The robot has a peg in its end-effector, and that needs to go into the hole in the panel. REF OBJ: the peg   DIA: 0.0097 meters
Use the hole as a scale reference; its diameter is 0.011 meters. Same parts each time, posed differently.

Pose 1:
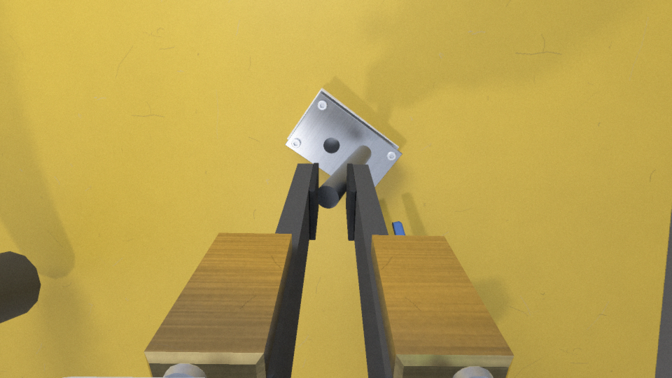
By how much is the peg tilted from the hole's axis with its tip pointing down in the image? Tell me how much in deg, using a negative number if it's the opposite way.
0
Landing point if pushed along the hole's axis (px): (360, 143)

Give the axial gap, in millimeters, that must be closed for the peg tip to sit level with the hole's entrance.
Unclear from nearly end-on: roughly 19 to 42 mm. A side view would settle it.

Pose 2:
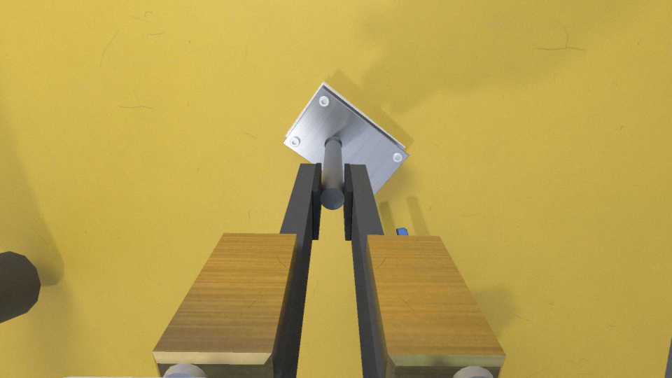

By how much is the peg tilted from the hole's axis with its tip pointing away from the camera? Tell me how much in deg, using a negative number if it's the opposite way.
0
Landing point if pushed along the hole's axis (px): (333, 145)
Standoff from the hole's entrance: 7.2 mm

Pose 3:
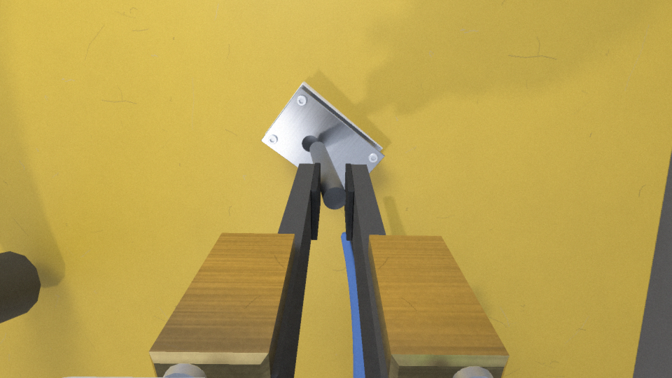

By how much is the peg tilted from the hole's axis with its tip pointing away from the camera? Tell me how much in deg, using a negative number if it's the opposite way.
2
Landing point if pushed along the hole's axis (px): (318, 144)
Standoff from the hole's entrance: 12.1 mm

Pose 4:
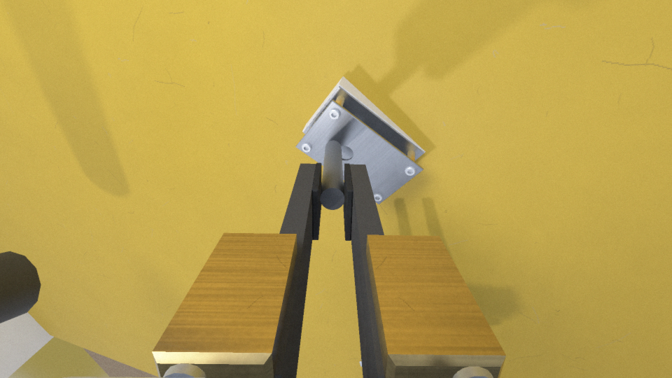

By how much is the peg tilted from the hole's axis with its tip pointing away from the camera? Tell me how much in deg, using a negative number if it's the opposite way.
21
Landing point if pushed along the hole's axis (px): (334, 146)
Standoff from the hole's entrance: 2.3 mm

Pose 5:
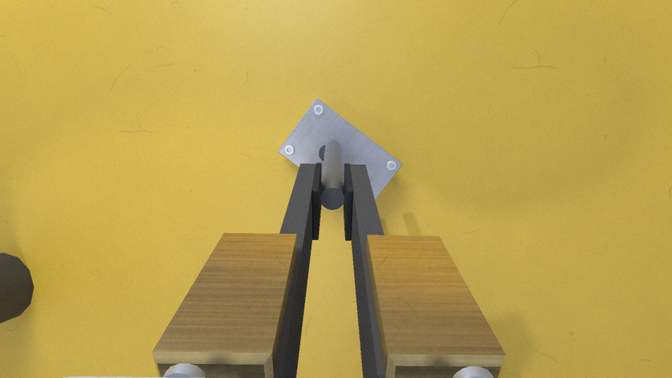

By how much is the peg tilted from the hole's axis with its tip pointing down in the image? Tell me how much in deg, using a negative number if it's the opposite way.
-15
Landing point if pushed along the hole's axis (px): (333, 148)

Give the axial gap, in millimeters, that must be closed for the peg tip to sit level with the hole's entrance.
Unclear from nearly end-on: roughly 3 to 24 mm. A side view would settle it.

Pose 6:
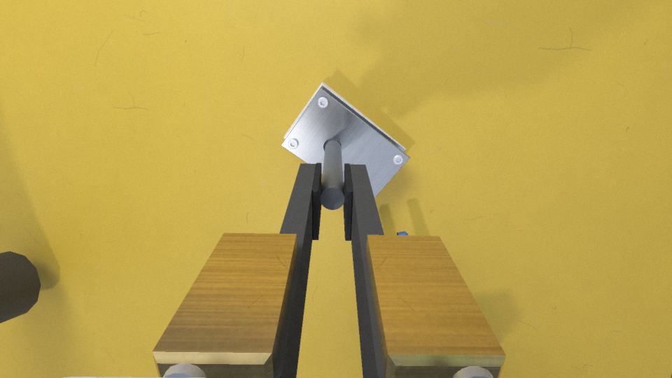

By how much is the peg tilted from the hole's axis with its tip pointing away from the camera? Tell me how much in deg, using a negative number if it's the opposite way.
0
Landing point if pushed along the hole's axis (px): (333, 147)
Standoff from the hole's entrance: 2.4 mm

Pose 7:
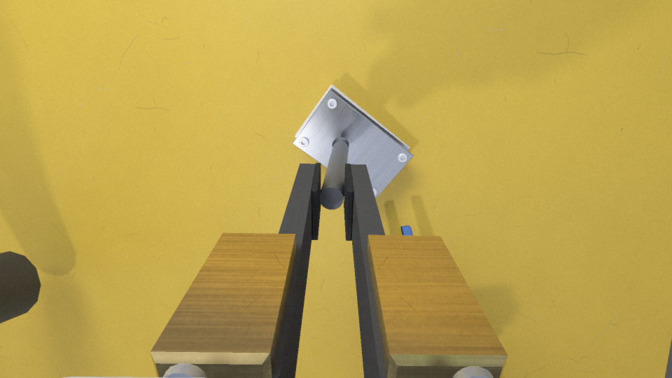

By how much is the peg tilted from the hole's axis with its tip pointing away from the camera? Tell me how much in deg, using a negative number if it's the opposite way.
0
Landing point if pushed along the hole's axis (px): (340, 142)
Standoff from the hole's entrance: 15.6 mm

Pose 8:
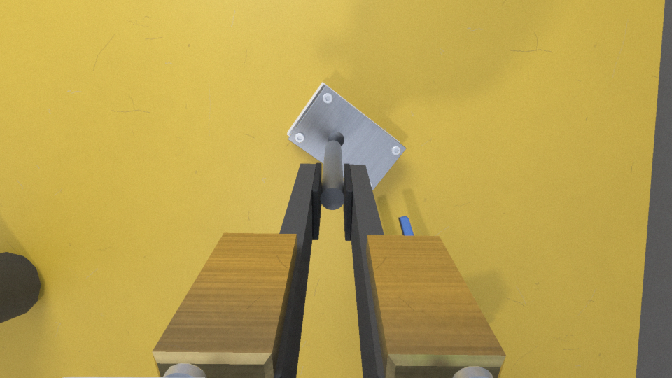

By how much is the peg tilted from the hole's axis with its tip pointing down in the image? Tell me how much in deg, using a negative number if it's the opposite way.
-3
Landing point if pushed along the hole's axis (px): (330, 142)

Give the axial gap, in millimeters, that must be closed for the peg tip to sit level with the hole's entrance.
Unclear from nearly end-on: roughly 12 to 35 mm. A side view would settle it.
